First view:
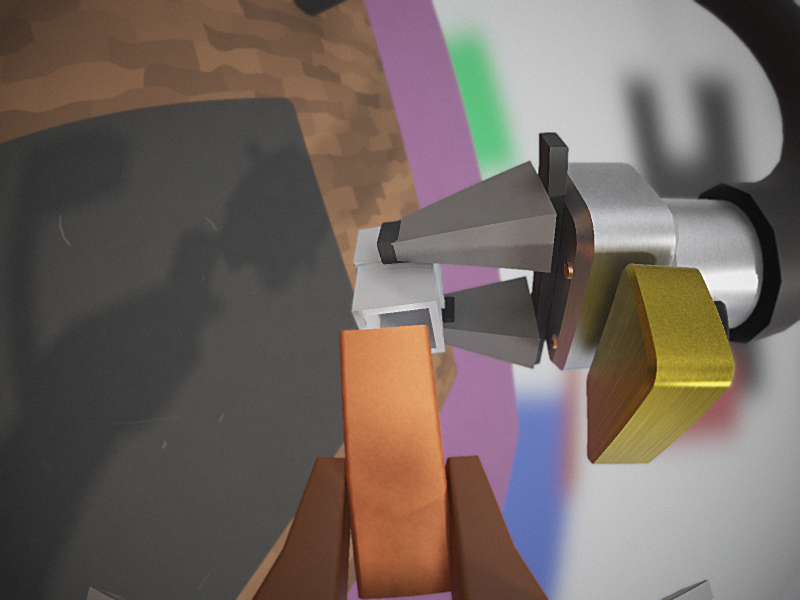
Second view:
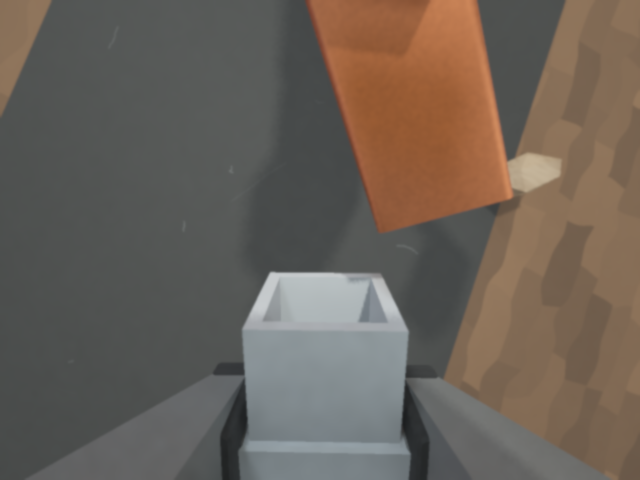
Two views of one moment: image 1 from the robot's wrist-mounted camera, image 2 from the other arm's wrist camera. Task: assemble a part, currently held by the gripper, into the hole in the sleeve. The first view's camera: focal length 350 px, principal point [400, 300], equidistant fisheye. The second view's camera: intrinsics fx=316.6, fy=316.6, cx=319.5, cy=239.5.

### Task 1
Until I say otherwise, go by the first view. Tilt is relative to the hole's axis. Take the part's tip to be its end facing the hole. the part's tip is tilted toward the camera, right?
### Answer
yes
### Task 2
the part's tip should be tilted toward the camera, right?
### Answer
no
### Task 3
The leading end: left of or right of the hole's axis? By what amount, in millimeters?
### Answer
Left, 4.5 mm
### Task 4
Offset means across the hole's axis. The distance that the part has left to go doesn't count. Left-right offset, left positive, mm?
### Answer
4.5 mm
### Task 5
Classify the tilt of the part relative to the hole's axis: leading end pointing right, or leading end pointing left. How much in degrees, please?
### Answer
Left, 6 deg
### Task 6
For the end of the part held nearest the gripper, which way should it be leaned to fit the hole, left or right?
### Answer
left
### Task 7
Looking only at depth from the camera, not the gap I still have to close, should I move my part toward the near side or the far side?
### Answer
Toward the far side.
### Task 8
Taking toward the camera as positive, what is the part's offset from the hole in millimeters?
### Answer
18.7 mm
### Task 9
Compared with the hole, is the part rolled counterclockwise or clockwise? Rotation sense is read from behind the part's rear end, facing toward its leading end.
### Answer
Clockwise
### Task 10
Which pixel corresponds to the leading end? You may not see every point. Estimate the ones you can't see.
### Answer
[384, 342]
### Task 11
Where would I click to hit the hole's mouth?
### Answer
[401, 333]
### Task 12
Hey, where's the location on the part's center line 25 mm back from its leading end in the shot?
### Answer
[393, 445]
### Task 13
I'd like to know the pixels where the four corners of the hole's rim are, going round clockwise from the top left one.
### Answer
[362, 316], [428, 307], [436, 348], [378, 354]
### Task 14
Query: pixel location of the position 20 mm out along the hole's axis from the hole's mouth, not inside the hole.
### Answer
[400, 387]
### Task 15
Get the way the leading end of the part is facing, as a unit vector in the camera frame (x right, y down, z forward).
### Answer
[-0.09, -0.90, 0.43]
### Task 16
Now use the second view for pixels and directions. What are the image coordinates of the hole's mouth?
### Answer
[325, 296]
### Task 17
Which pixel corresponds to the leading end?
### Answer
[433, 201]
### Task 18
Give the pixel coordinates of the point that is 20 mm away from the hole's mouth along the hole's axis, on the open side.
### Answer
[325, 191]
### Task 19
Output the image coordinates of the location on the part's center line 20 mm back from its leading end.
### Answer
[403, 86]
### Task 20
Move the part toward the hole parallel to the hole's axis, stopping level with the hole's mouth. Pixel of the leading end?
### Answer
[425, 296]
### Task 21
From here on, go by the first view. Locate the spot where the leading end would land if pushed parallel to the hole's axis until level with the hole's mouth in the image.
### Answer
[387, 290]
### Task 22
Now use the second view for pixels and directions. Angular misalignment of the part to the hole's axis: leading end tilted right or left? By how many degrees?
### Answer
Right, 19 deg
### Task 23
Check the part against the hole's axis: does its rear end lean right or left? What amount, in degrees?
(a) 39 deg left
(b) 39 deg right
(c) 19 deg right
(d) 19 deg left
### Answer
d
